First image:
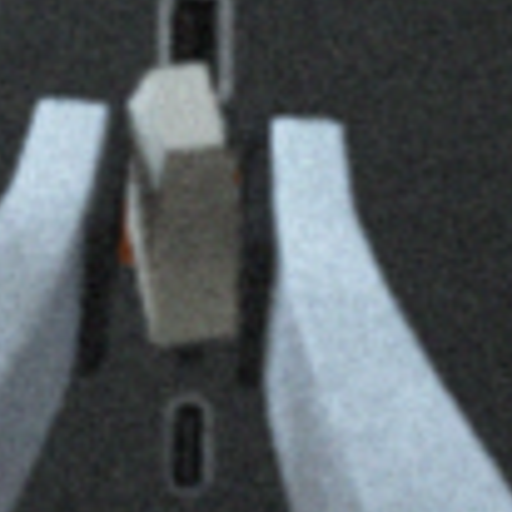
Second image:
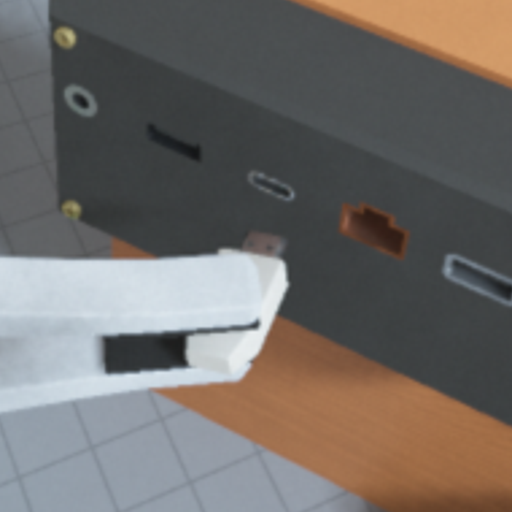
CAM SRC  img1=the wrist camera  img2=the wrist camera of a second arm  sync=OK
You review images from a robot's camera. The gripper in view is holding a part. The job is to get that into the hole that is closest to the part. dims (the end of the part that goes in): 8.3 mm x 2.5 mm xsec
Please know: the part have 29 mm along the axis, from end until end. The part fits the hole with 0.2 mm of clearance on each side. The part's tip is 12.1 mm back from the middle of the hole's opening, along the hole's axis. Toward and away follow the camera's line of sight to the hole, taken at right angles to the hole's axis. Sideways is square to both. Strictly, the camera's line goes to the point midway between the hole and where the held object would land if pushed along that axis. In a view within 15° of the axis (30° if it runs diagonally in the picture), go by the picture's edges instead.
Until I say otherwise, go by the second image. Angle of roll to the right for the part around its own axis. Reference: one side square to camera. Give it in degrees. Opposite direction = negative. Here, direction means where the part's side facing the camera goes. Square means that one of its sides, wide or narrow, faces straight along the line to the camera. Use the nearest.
-23

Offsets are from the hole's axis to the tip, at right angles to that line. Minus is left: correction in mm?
-4.8 mm

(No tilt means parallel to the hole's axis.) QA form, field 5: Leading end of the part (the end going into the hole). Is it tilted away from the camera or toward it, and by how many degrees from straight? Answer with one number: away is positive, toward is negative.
3°

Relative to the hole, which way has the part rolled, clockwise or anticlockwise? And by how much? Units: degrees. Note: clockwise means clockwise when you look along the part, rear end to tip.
anticlockwise, 11°

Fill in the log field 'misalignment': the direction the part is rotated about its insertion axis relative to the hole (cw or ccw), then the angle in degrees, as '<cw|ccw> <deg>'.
ccw 11

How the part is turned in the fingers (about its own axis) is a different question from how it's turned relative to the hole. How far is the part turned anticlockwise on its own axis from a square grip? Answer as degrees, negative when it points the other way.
14

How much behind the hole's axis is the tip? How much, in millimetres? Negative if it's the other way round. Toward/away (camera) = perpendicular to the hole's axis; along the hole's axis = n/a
-2.6

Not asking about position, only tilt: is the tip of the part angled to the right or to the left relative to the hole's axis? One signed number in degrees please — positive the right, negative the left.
-7

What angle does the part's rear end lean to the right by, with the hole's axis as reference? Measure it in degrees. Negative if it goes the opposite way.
7
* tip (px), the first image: (181, 330)
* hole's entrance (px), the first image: (188, 445)
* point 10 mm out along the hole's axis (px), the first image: (192, 398)
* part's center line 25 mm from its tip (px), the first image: (184, 139)
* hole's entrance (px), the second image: (271, 185)
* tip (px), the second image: (267, 237)
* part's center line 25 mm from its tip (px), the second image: (216, 345)
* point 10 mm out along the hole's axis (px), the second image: (246, 221)
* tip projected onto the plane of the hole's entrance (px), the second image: (296, 193)
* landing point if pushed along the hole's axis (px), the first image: (177, 390)

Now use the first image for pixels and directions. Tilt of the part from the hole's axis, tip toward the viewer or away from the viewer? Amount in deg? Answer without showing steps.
toward, 7°
